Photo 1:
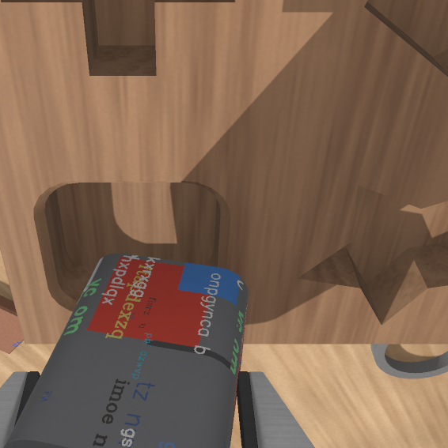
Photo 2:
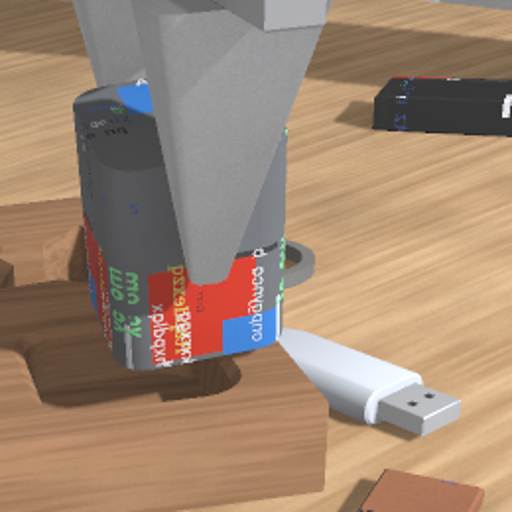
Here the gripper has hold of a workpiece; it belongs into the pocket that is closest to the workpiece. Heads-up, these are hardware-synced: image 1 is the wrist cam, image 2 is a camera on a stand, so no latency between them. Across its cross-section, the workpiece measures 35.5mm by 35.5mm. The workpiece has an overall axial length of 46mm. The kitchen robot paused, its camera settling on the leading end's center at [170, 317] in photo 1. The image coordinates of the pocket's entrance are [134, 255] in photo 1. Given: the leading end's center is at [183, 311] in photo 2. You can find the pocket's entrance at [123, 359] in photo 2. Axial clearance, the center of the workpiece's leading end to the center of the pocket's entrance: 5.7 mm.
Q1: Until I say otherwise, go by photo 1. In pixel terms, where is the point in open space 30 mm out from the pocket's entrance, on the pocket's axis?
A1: [124, 369]

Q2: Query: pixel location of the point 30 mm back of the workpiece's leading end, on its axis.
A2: [136, 431]

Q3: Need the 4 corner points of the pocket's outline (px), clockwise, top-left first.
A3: [37, 188], [223, 188], [215, 310], [60, 310]

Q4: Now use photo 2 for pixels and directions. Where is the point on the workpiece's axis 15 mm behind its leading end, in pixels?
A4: [180, 252]

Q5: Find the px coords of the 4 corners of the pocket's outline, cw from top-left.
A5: [17, 334], [189, 313], [242, 387], [48, 412]

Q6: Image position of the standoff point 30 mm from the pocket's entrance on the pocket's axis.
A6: [119, 222]

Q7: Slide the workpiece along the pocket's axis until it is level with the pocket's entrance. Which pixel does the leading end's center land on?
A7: [183, 335]

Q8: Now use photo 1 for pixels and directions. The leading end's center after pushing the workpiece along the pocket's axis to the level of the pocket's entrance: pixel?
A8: [170, 298]

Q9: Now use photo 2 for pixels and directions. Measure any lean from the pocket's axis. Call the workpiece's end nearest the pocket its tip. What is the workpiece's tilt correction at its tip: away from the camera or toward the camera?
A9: The tip needs 13° toward the camera.

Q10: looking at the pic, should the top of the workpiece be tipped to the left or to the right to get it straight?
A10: right

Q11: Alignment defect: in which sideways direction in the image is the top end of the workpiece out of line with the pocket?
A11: Left

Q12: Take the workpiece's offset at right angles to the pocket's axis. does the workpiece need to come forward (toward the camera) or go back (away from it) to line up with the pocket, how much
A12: forward, 12 mm

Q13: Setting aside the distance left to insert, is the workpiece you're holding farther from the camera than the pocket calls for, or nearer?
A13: Farther

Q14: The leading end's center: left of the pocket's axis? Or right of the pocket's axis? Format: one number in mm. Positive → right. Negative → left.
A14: +13

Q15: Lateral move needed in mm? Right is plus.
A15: -13 mm

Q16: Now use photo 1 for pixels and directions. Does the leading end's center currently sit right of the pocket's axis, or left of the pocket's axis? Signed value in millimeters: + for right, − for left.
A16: +9

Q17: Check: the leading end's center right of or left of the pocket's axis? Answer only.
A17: right
